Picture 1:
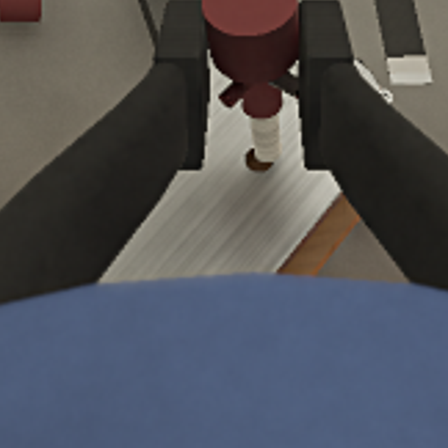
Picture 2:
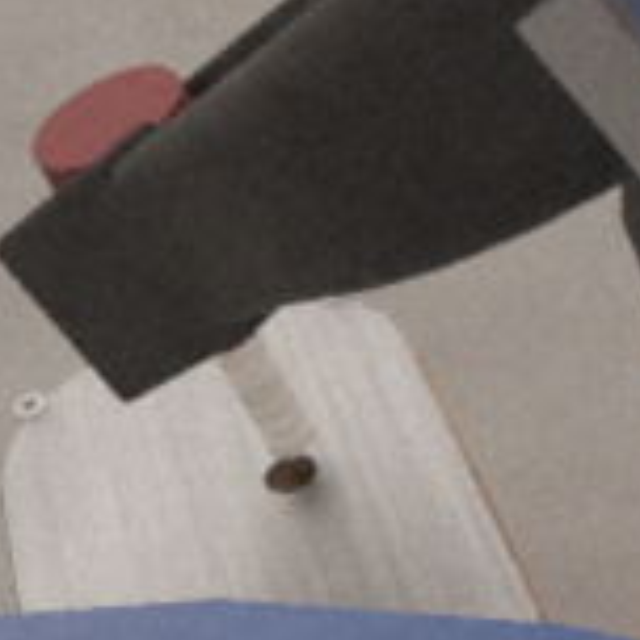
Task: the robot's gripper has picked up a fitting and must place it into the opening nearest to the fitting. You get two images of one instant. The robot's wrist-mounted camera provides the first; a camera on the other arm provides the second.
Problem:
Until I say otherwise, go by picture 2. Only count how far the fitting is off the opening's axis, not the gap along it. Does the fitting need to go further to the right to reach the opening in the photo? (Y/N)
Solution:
N
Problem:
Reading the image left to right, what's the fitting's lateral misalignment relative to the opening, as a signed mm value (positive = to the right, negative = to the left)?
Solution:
+1 mm
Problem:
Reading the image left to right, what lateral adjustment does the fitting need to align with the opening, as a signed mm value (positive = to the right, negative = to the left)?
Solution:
-1 mm
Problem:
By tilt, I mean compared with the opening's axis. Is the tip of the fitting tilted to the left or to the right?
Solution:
The tip is tilted to the right.
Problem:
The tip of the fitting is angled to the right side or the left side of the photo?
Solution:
It is angled to the right side.
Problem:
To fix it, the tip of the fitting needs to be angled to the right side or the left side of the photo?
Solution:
It needs to be angled to the left side.
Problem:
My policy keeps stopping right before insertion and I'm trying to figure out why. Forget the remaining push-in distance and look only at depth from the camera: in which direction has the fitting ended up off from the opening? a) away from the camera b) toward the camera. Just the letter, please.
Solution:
a
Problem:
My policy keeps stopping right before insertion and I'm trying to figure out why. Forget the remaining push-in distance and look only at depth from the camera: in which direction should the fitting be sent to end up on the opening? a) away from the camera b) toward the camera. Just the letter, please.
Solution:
b
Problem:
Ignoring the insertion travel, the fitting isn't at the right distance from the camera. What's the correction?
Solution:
Bring it closer to the camera.
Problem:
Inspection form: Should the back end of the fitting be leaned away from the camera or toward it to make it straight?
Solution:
The back end should be leaned 2° toward the camera.
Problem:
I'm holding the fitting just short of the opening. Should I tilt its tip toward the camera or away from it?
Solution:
Away from the camera.
